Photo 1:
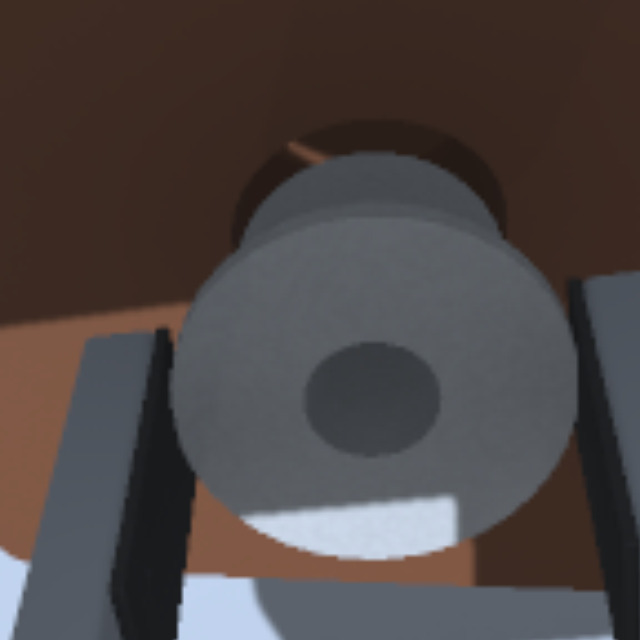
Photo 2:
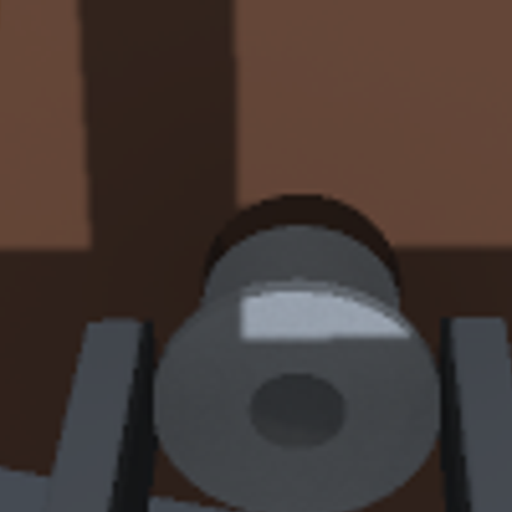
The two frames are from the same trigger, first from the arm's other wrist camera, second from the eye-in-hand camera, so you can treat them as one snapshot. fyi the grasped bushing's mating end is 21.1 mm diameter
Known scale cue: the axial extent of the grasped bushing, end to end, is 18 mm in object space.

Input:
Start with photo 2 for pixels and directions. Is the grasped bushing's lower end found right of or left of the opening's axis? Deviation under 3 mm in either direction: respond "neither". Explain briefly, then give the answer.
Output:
Leading end at [301, 309], opening at [301, 288]
Gap along the axis ≈ 5.5 mm
Pushed straight in, it lands at [302, 290]
Its miss has a component of 1.3 px right
Scale that way ≈ 9.0 px/mm
Offset = 1.3 / 9.0 = 0.1 mm
Answer: neither
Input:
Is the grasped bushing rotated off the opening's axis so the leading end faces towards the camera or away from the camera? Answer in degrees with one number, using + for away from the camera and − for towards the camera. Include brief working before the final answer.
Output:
Leading end at [301, 309]
10 mm back along its center line: [299, 364]
If it were straight, that would be at [297, 346]
The difference has a component of 18.7 px away from the camera
At about 8.92 px/mm, that's 18.7 / 8.92 = 2.1 mm
Its back end leans asin(2.1 / 10) = 12° that way, so its leading end points towards the camera
Answer: -12
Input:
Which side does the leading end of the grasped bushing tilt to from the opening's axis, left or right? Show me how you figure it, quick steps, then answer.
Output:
Leading end at [301, 309]
10 mm back along its center line: [299, 364]
If it were straight, that would be at [297, 346]
The difference has a component of 3.5 px right
At about 9.81 px/mm, that's 3.5 / 9.81 = 0.4 mm
Its back end leans asin(0.4 / 10) = 2° that way, so its leading end points left
Answer: left
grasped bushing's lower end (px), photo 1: [369, 277]
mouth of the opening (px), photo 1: [368, 234]
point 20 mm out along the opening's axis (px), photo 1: [381, 411]
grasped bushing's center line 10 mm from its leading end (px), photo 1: [371, 344]
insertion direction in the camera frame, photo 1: [0.03, -0.77, 0.64]
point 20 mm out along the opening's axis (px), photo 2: [294, 363]
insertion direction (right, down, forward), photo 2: [-0.03, -0.38, 0.92]
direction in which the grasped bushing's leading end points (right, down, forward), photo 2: [-0.04, -0.57, 0.82]
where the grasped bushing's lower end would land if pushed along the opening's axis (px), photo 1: [366, 232]
